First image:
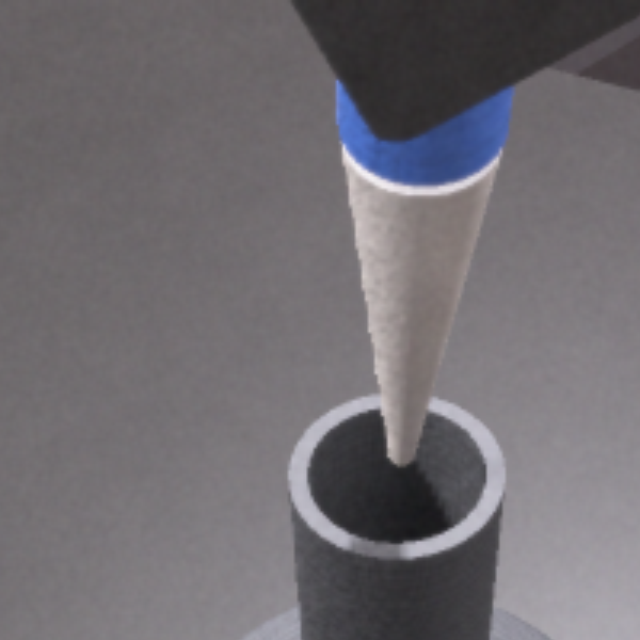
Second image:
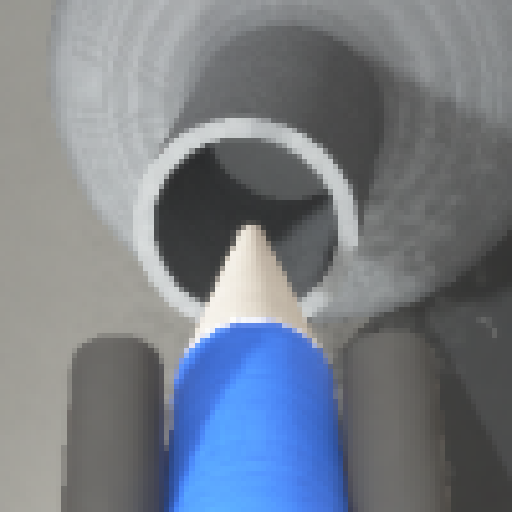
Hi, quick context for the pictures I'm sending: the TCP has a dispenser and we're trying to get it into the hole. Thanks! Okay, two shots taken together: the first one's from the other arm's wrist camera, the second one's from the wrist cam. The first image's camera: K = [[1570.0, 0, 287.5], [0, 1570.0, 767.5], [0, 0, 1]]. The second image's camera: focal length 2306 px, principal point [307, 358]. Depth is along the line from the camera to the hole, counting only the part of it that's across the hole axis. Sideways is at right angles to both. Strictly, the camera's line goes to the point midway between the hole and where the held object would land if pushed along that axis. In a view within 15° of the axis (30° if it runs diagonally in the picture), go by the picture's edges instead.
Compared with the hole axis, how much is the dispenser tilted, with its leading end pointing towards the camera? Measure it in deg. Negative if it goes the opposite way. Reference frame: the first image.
-6
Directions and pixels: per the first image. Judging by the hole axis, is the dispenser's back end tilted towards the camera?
yes
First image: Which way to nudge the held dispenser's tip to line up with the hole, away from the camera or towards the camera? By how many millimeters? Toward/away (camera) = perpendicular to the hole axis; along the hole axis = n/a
0.9 mm away
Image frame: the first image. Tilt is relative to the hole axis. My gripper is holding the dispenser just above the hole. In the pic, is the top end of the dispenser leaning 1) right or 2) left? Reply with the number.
1
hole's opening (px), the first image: [396, 473]
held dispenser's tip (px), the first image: [401, 455]
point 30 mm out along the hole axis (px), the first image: [398, 218]
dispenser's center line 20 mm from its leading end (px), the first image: [411, 310]
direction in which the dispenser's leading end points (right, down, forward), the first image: [0.03, 0.41, 0.91]
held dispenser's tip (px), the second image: [251, 237]
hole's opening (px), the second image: [245, 228]
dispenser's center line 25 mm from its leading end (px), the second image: [253, 330]
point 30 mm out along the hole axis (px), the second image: [201, 338]
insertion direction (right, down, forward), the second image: [0.09, -0.34, 0.93]
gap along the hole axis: 3.5 mm
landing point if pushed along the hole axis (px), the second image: [256, 225]
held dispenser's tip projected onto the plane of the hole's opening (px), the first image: [401, 480]
